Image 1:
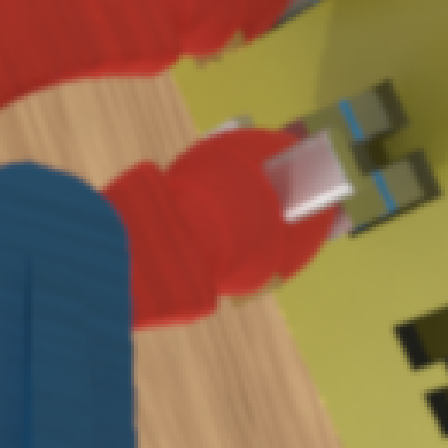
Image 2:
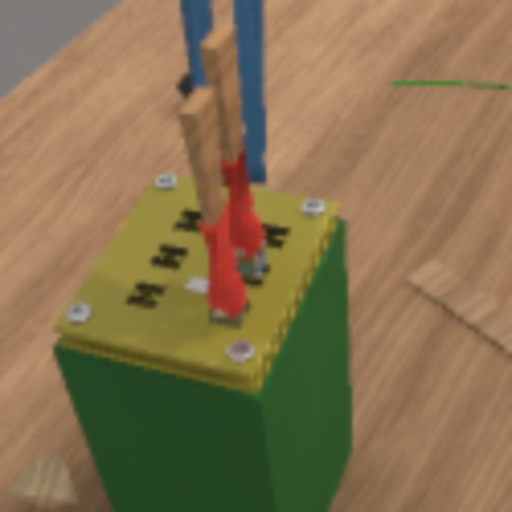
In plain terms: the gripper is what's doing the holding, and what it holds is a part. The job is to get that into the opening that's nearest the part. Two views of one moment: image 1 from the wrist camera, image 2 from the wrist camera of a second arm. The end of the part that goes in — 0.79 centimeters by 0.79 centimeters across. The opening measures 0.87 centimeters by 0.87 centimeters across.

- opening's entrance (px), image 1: (369, 160)
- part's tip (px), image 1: (358, 163)
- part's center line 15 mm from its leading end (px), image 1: (221, 220)
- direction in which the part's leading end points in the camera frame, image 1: [0.71, -0.30, 0.64]
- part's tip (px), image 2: (249, 268)
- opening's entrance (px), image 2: (251, 273)
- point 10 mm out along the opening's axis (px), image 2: (247, 246)
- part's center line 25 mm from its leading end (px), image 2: (239, 197)
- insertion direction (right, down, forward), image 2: [0.07, 0.71, 0.70]
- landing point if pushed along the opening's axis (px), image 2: (249, 273)
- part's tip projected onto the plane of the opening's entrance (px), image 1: (372, 157)

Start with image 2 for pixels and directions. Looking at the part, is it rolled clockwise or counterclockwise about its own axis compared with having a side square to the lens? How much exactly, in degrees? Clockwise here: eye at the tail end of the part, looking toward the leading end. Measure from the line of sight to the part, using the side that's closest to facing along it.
Can't tell exactly from this view: somewhere between 36 degrees clockwise and 12 degrees counterclockwise. I'd look again from closer, or from another side.

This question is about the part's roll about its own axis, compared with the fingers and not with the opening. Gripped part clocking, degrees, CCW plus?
-23°

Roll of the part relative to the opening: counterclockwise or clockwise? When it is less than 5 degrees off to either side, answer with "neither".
neither

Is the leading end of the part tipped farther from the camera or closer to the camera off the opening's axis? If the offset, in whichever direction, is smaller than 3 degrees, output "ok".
ok

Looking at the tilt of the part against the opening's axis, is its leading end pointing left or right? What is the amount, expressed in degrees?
0 degrees
